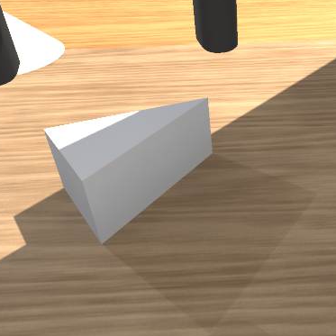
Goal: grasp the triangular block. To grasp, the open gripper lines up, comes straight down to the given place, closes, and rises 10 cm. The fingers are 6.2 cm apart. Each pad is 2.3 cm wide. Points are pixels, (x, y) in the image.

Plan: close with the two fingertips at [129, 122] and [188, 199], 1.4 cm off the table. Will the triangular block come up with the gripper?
Yes.
